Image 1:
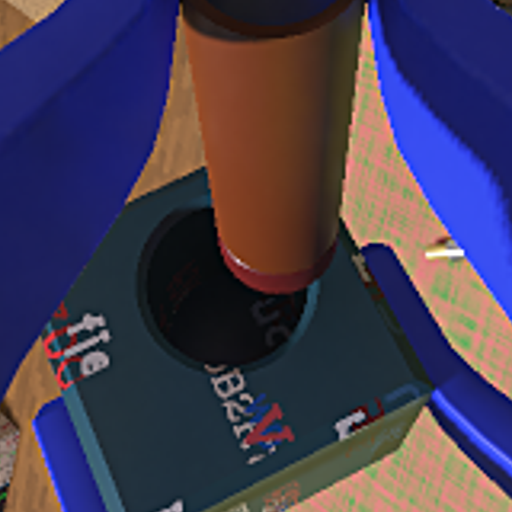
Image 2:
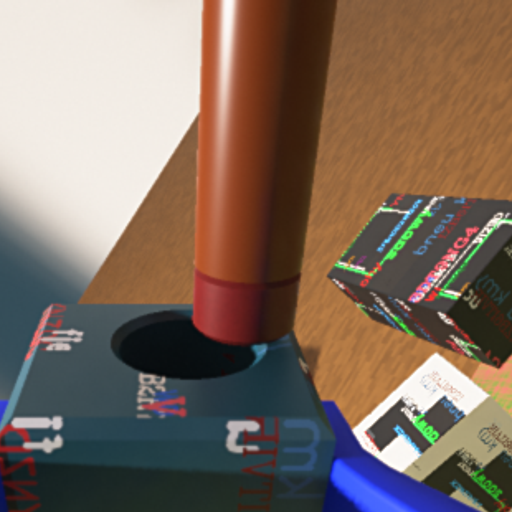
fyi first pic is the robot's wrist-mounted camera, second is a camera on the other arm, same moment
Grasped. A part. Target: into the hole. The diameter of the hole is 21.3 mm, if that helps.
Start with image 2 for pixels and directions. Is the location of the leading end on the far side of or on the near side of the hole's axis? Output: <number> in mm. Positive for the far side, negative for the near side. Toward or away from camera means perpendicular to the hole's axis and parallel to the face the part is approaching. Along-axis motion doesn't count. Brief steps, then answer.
Image 2: leading end at (242, 326), hole at (188, 340)
Image 1: leading end at (278, 236), hole at (226, 280)
Let g be the gap along the axis, d the offset away from image 2's camera, and s the offset to the right in image 2
s ≈ 8.2 mm
In image 2 it looks 2.4 mm out along the axis: 0.9 g + 0.44 d - 0.02 s = 2.4
In image 1 it looks 4.4 mm out along the axis: 0.26 g + 0.95 d + 0.19 s = 4.4
Solving: g = 1.6 mm, d = 2.6 mm
Answer: 2.6
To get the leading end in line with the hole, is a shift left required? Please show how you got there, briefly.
Leading end at (242, 326), hole at (188, 340)
Gap along the axis ≈ 1.6 mm
Pushed straight in, it lands at (242, 335)
Its miss has a component of 53.4 px right
Scale that way ≈ 6.5 px/mm
Offset = 53.4 / 6.5 = 8.2 mm
Answer: yes
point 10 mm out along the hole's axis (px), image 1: (223, 258)
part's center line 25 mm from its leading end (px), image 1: (276, 168)
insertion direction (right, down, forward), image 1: [0.04, 0.49, 0.87]
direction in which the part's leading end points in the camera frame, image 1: [0.05, 0.50, 0.86]
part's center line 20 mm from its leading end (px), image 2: (253, 188)
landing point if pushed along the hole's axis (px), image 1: (278, 239)
